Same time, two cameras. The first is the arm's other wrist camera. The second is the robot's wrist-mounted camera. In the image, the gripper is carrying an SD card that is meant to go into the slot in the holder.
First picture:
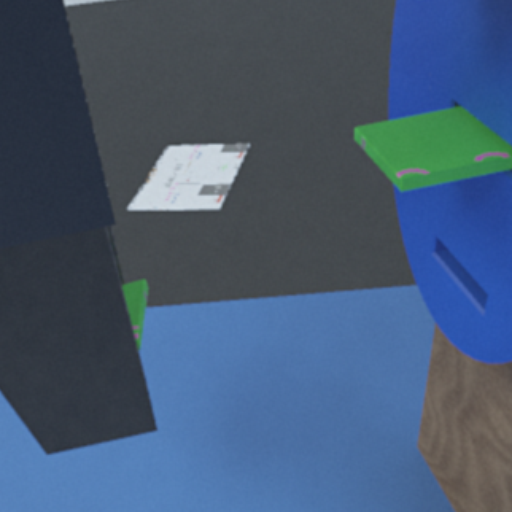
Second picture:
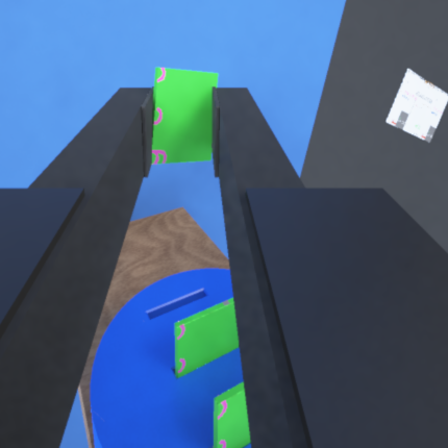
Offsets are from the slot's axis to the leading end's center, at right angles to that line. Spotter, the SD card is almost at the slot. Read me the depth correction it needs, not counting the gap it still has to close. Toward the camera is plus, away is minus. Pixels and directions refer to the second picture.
-6.0 mm
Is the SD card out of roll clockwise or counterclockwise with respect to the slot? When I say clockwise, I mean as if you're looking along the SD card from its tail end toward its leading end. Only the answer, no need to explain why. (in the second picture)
Counterclockwise
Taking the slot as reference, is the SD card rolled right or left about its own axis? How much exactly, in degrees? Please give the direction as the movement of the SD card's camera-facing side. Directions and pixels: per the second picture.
Right, 4 deg
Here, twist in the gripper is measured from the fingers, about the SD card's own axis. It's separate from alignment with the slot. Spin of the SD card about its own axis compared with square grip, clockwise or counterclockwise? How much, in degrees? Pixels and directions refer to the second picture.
Counterclockwise, 32 deg
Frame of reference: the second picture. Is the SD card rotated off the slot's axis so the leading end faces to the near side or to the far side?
Near side
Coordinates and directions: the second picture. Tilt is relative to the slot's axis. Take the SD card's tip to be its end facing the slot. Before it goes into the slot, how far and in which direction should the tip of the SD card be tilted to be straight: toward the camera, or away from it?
12° away from the camera
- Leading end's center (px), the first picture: (143, 312)
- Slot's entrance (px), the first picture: (457, 272)
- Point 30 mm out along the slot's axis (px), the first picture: (317, 302)
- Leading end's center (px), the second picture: (181, 161)
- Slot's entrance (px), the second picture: (177, 303)
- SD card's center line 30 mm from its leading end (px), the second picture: (187, 76)
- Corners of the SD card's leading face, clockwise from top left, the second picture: (148, 163), (207, 159), (211, 160), (150, 164)
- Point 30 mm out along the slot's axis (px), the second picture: (176, 239)
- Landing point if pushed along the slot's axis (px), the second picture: (182, 315)
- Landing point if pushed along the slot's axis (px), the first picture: (463, 244)
